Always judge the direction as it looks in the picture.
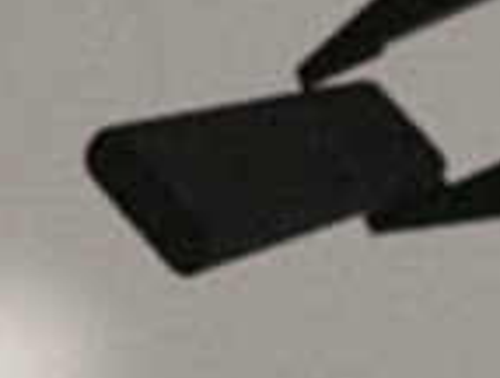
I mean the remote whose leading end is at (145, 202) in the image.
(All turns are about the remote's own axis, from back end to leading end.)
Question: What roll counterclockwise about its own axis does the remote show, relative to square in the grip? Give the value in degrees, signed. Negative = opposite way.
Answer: 19

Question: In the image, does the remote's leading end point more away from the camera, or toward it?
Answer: Toward
